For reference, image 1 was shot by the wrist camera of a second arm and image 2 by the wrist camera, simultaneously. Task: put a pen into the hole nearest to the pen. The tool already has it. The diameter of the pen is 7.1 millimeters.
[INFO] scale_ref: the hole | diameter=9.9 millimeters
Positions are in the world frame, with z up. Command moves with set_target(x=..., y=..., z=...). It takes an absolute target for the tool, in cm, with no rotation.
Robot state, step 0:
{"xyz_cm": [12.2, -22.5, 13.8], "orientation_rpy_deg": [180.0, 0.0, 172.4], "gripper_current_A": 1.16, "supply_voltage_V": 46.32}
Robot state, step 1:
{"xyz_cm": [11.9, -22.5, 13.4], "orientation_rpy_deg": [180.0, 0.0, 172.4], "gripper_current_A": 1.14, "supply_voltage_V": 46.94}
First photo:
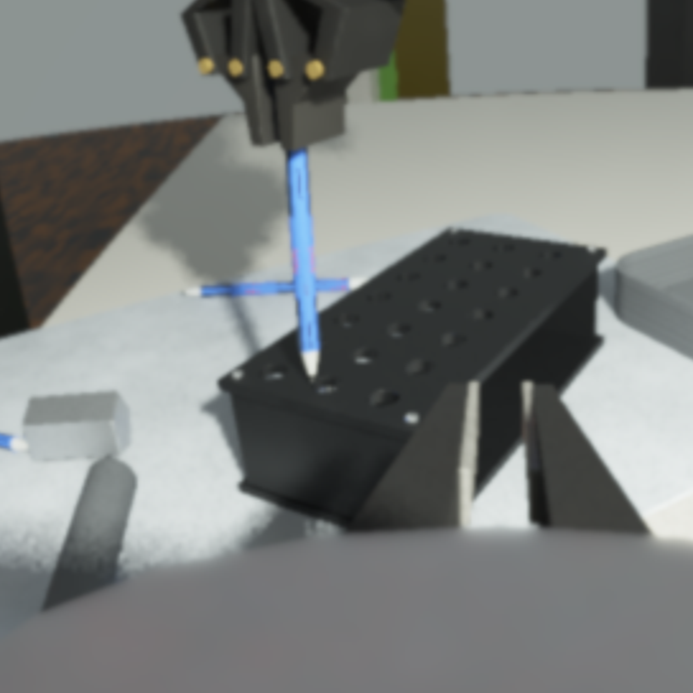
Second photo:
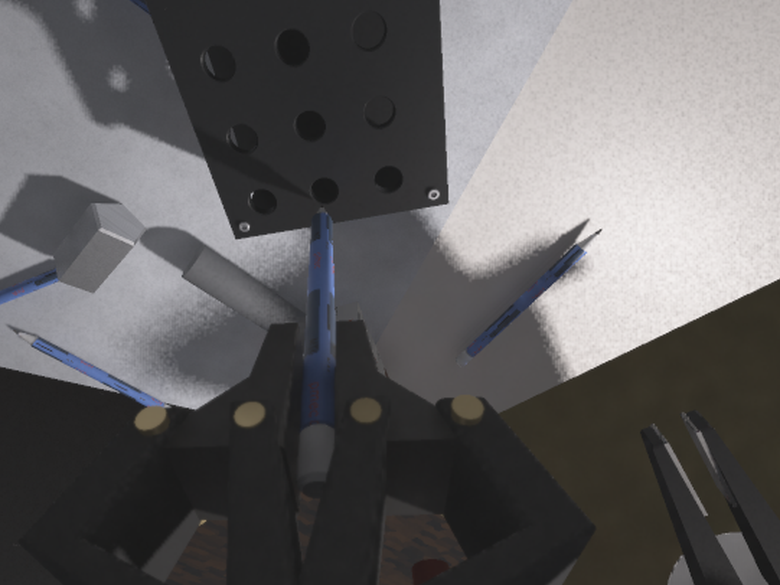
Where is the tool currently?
[11.9, -22.5, 13.4]

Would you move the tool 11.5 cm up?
set_target(x=11.9, y=-22.5, z=24.9)

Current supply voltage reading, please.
46.94 V

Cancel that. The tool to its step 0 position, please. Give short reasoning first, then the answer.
Now at [11.9, -22.5, 13.4]
Move by [0.3, 0.0, 0.4]
x: 11.9 + 0.3 = 12.2
y: -22.5 + 0.0 = -22.5
z: 13.4 + 0.4 = 13.8
So: set_target(x=12.2, y=-22.5, z=13.8)
